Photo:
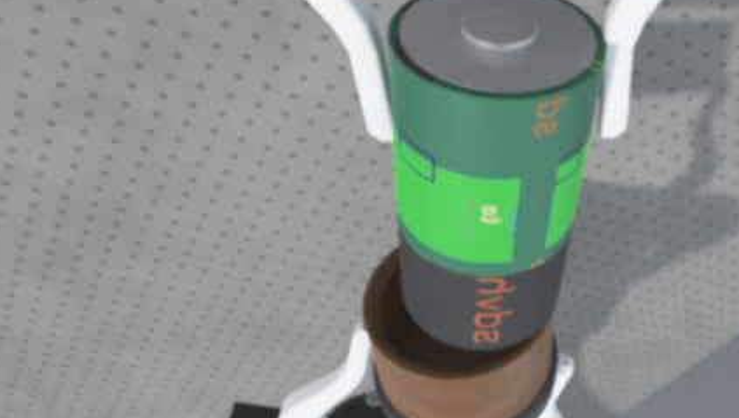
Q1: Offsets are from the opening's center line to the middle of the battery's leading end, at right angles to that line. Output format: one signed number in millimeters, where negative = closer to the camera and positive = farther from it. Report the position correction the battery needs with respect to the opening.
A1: 2.6

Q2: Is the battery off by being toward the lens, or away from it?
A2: Toward the lens, 2.6 mm.

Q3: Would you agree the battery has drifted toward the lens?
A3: Yes

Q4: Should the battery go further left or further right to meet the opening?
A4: left

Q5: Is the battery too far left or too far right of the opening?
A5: right

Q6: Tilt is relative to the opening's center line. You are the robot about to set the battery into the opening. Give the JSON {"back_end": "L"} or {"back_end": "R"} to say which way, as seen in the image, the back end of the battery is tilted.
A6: {"back_end": "R"}

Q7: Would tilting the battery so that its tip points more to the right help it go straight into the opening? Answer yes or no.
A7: yes
